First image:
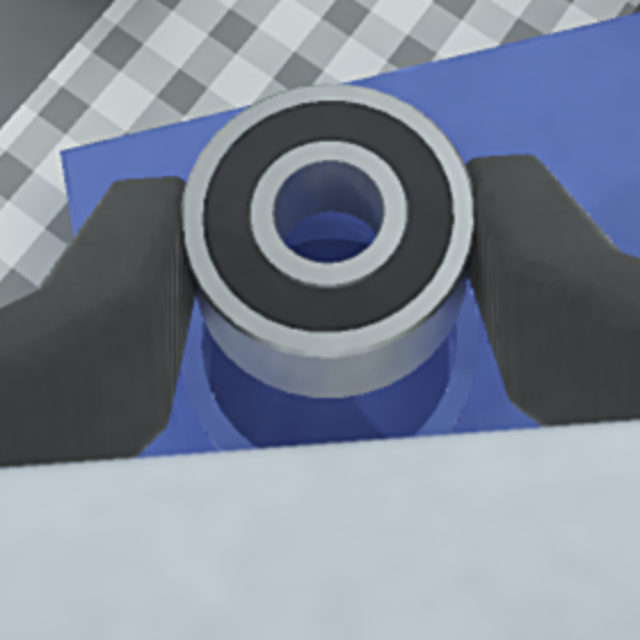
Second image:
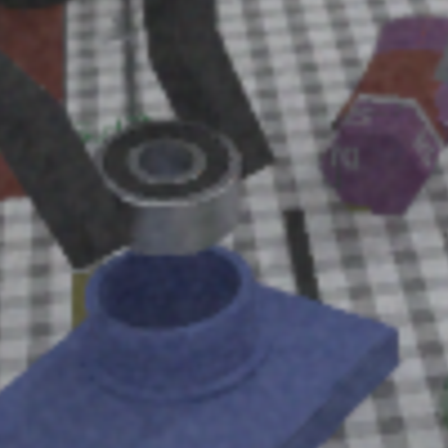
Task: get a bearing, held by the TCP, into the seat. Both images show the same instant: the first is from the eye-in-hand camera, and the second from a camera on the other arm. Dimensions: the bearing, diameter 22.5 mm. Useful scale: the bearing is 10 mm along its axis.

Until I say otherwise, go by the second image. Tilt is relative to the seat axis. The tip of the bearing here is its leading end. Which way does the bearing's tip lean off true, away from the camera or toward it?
Away

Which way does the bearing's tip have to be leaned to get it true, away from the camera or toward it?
Toward

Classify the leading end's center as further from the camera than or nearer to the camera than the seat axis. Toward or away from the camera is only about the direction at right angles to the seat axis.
Nearer

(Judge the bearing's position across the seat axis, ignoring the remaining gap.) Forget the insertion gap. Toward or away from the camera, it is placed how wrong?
Too much toward the camera

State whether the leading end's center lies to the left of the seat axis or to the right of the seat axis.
Right

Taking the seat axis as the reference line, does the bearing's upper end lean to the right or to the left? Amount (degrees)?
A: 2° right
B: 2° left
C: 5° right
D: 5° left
C

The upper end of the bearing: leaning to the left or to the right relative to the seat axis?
Right
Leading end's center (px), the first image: [331, 260]
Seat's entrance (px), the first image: [329, 334]
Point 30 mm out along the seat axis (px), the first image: [327, 243]
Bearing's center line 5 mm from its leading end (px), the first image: [330, 235]
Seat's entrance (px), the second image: [168, 286]
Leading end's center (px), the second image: [167, 210]
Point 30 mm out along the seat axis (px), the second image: [147, 123]
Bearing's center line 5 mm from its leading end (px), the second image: [166, 184]
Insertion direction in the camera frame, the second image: [0.08, 0.80, 0.60]
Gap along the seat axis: 16 mm
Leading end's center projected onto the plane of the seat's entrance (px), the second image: [178, 293]
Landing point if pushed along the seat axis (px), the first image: [332, 305]

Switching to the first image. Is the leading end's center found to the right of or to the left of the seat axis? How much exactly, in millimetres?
0 mm
